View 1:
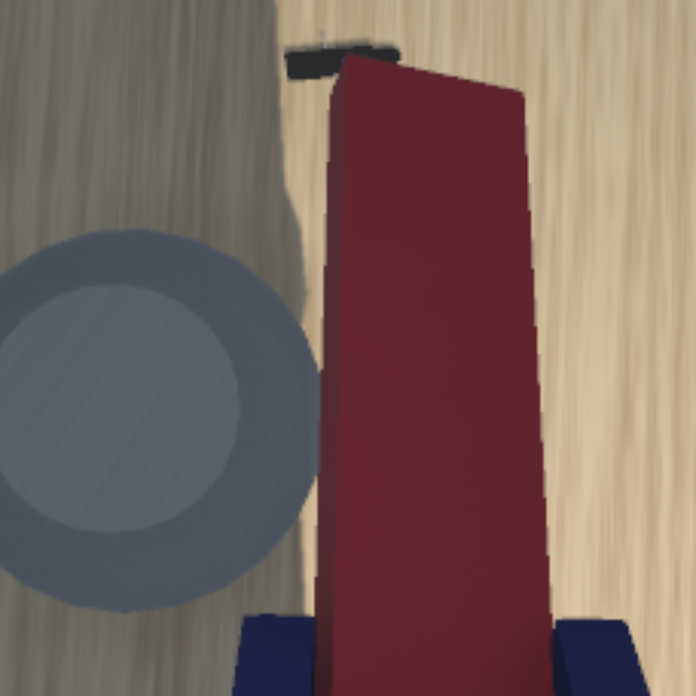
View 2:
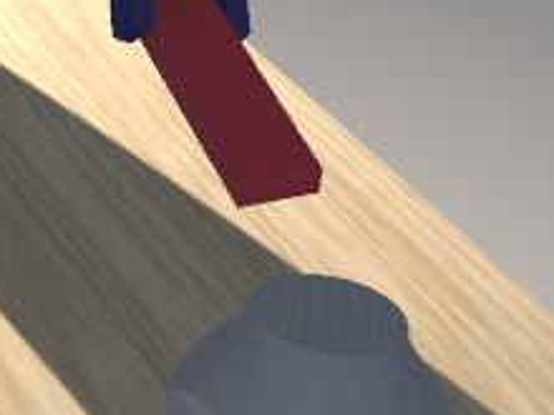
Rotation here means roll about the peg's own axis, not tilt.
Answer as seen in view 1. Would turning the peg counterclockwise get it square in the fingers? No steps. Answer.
Yes
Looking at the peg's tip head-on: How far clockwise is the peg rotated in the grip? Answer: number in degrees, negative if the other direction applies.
-15
